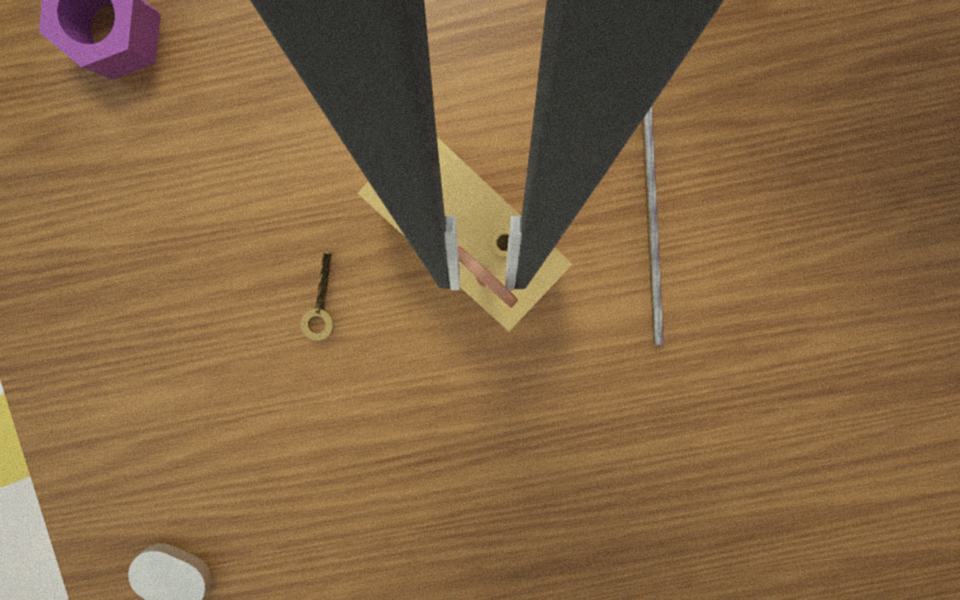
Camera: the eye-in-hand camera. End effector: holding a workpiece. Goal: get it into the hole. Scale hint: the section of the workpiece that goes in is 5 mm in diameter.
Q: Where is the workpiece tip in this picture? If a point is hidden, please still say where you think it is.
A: (484, 278)
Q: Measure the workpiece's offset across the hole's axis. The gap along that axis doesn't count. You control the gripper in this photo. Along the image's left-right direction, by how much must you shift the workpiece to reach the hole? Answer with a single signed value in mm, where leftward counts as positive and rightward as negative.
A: -6.7 mm
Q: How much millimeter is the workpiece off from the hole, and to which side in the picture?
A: 6.7 mm to the left
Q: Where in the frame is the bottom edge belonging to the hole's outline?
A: (505, 251)
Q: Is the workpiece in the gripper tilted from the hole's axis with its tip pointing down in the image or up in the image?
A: Down
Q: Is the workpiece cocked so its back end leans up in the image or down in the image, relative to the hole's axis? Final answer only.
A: Up
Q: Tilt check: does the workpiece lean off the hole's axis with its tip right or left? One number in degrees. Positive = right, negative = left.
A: 0
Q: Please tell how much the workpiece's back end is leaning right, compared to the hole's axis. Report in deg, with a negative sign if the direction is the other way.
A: 0
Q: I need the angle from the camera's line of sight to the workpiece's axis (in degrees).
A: 1 degree
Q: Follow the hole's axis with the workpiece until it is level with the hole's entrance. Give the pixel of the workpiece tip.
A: (484, 278)
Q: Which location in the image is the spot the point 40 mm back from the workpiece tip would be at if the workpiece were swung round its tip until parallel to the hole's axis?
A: (485, 292)
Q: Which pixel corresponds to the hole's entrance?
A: (505, 243)
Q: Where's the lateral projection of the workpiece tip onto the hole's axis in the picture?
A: (505, 243)
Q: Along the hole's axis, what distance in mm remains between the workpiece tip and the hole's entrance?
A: Can't tell exactly when looking along the axis: roughly 0 to 12 mm. A side view would settle it.
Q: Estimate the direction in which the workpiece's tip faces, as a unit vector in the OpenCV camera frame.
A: [0.01, -0.02, 1.00]
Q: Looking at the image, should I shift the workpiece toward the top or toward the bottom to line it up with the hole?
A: Shift it toward the top of the image.
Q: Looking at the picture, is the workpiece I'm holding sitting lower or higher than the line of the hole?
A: lower
